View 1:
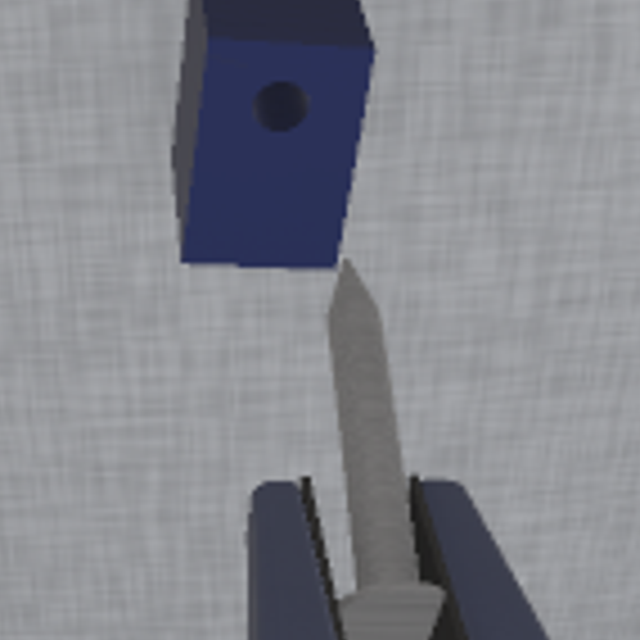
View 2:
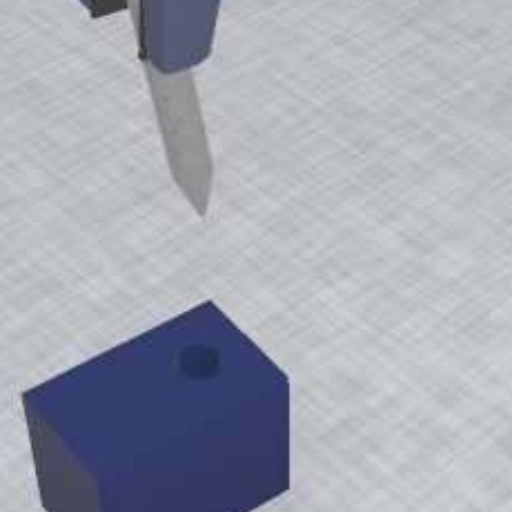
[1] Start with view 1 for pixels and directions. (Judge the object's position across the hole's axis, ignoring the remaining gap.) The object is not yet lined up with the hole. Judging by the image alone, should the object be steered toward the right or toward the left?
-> Toward the left

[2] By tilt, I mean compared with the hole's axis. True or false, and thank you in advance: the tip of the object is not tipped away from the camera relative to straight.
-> True

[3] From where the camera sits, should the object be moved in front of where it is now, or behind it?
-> in front

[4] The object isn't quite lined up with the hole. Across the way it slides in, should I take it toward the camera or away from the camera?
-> toward

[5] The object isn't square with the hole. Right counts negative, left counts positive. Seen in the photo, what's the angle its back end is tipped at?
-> 4°
